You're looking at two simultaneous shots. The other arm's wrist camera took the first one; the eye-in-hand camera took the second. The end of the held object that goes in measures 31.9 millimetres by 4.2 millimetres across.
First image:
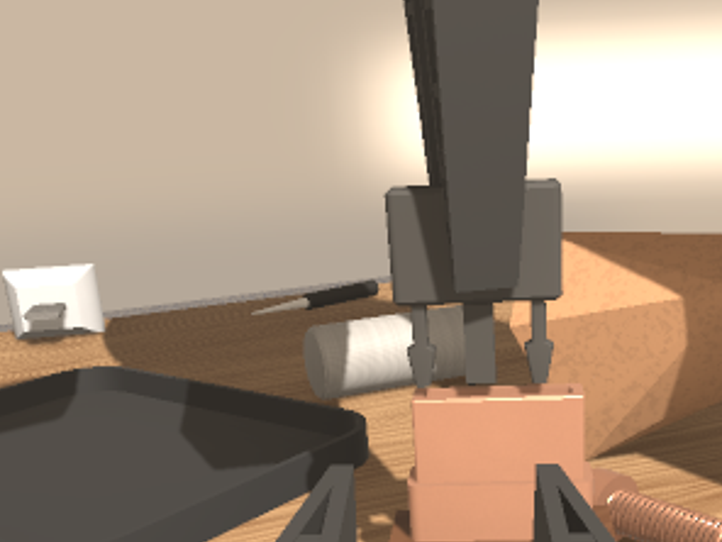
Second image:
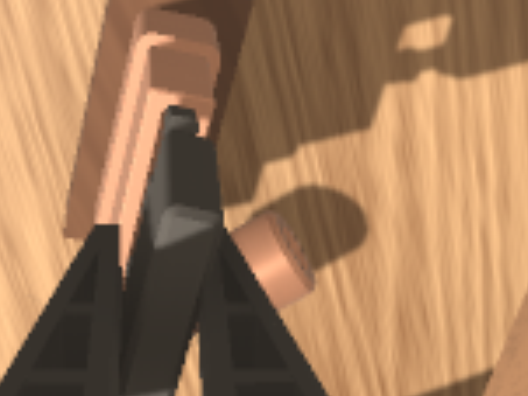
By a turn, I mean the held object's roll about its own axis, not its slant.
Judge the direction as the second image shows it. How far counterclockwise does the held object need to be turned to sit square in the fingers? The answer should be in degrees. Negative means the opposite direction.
13
